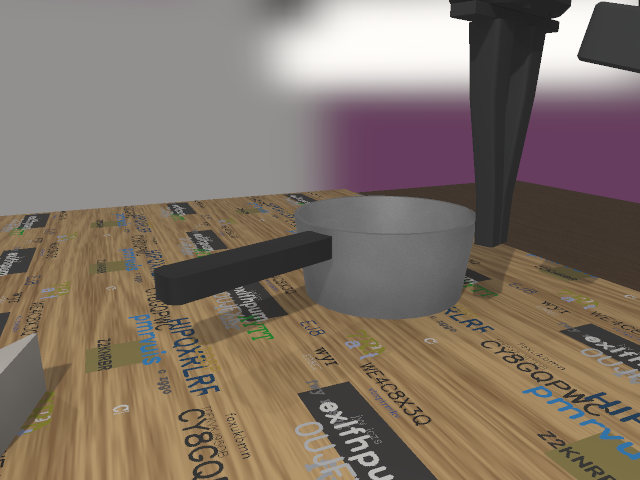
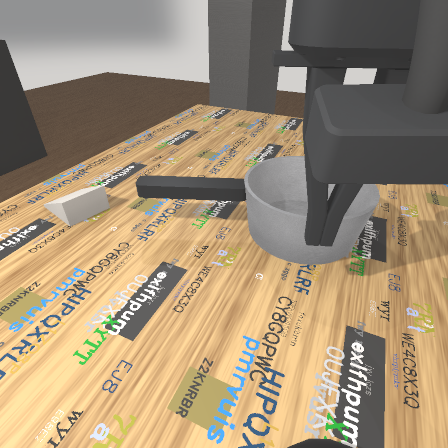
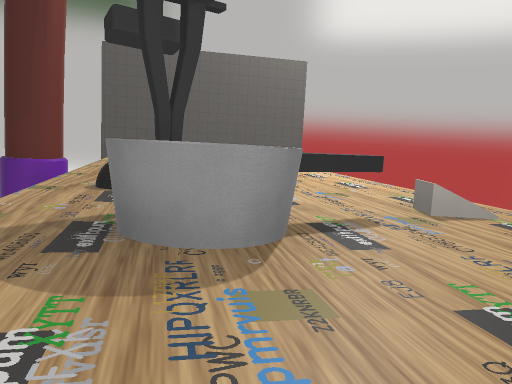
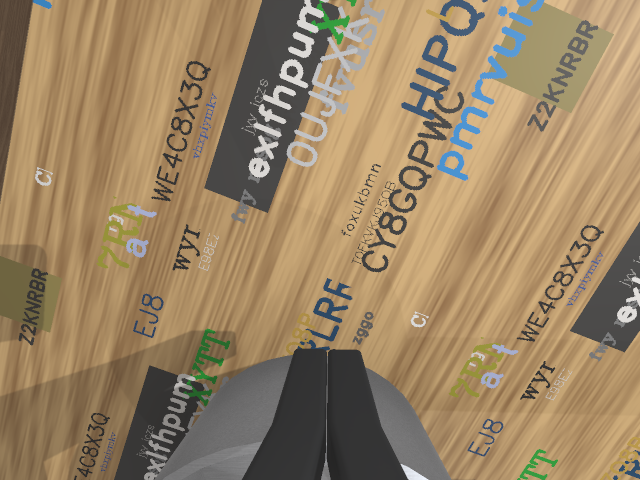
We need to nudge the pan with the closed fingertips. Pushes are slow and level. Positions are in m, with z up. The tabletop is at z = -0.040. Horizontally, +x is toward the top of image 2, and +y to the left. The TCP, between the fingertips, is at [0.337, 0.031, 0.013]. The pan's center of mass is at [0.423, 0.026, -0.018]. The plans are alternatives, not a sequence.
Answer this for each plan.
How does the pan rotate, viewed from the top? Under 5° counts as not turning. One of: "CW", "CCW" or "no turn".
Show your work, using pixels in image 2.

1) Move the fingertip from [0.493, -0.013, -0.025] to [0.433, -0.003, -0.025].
Center of mass: [296, 211]
Path: [315, 185] to [319, 212]
Looking along the push, its line passes 0.026 m left of the center of mass.
Pushing on the left turns it clockwise.
Answer: CW

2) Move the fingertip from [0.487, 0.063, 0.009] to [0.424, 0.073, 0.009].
Center of mass: [296, 211]
Path: [257, 161] to [252, 188]
Looking along the push, its line passes 0.047 m right of the center of mass.
Pushing on the right turns it counterclockwise.
Answer: CCW
